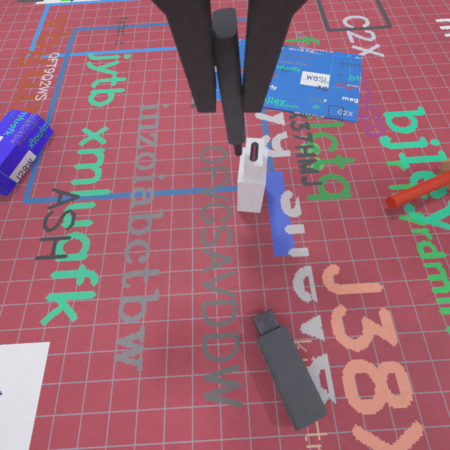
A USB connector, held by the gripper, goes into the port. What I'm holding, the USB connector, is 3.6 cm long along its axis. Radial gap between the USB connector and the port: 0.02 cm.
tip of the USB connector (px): (238, 147)
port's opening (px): (254, 151)
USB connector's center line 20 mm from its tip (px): (232, 93)
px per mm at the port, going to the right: 2.8
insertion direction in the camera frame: [0.02, 0.40, 0.92]
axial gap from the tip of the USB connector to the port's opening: 5.6 mm
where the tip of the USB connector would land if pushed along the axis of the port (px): (238, 157)

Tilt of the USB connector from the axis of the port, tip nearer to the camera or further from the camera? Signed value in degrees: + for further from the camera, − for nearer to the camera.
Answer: -4.1

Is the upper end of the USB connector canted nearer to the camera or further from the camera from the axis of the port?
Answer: further

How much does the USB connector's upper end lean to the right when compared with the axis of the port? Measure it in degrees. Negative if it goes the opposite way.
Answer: -5.6

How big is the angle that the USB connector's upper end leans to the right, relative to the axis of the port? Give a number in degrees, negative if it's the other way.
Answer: -5.6

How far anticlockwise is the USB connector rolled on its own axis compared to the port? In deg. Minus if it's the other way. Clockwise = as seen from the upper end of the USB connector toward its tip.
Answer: 6.0

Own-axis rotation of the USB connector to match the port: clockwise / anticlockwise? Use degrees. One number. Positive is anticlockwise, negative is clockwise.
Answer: -6.0

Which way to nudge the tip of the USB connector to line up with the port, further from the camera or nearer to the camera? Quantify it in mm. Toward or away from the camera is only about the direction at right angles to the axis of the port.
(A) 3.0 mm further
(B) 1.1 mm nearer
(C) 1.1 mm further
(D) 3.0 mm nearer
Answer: A

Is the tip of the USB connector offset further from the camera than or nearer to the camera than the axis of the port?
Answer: nearer
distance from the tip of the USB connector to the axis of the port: 6.2 mm
